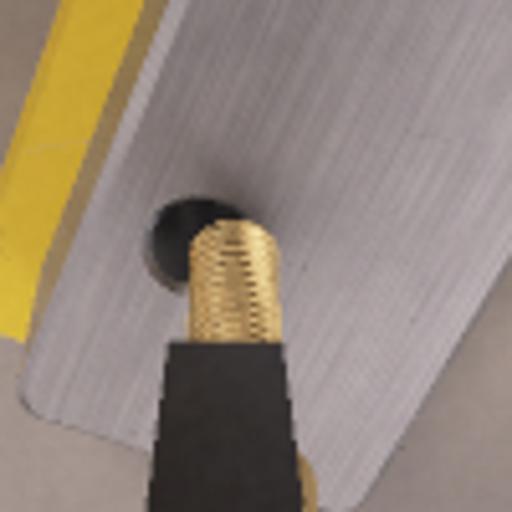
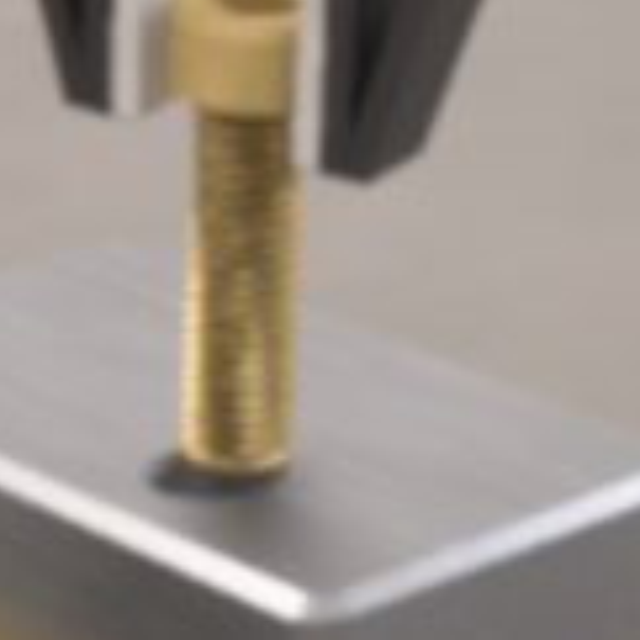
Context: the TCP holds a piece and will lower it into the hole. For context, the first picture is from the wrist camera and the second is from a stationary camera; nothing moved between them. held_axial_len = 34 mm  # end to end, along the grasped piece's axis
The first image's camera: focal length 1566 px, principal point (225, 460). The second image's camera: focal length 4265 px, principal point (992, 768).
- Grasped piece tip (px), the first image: (233, 253)
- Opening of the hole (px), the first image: (200, 248)
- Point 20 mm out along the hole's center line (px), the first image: (194, 380)
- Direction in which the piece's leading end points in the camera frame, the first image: [0.00, -0.72, 0.69]
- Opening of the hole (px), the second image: (215, 470)
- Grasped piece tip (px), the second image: (236, 448)
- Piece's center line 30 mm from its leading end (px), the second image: (252, 60)
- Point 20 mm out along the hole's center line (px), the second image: (191, 209)
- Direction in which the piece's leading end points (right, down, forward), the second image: [-0.12, 0.87, 0.48]
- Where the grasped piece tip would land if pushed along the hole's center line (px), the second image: (237, 456)
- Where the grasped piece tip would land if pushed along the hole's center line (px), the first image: (234, 249)
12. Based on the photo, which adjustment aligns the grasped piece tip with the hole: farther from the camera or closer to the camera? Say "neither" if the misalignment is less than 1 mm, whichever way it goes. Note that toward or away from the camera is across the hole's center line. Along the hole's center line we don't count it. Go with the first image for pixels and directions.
neither
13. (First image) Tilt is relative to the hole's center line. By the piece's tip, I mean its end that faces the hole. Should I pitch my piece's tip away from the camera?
Yes.
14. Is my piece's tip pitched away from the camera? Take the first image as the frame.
No.
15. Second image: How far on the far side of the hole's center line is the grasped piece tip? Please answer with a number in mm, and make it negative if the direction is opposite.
2
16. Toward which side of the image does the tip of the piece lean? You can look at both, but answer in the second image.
Left
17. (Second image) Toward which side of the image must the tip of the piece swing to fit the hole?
Right
